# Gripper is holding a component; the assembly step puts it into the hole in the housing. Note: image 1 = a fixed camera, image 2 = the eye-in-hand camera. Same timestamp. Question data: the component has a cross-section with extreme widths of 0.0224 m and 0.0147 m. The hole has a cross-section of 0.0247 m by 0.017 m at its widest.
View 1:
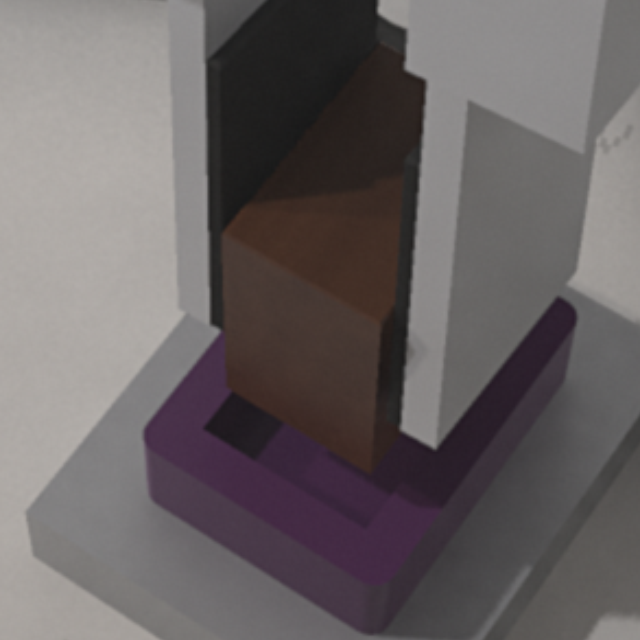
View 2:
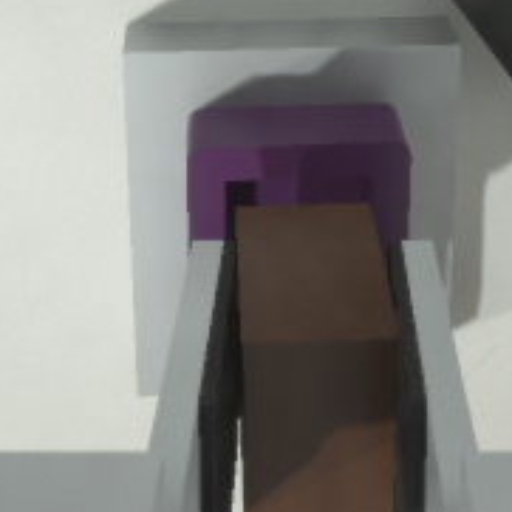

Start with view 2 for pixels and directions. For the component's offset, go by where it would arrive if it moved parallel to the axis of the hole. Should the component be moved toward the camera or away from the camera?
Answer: away from the camera

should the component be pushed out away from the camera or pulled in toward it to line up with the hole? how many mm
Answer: pushed out away from the camera, 0.9 mm
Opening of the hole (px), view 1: (362, 374)
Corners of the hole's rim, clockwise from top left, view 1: (358, 230), (518, 321), (366, 529), (202, 428)
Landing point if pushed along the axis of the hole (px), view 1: (367, 367)
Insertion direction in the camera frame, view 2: [-0.08, -0.31, 0.95]
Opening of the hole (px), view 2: (299, 273)
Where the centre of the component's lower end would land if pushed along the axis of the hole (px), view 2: (299, 266)
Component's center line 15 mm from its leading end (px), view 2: (312, 375)
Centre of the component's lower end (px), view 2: (302, 291)
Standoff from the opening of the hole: 5.3 mm
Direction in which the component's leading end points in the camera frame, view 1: [0.05, 0.52, 0.85]
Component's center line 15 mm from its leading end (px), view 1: (376, 244)
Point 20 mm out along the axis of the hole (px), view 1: (370, 254)
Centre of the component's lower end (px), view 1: (370, 336)
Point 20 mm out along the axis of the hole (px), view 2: (312, 381)
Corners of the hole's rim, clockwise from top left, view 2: (224, 181), (373, 176), (369, 359), (227, 366)
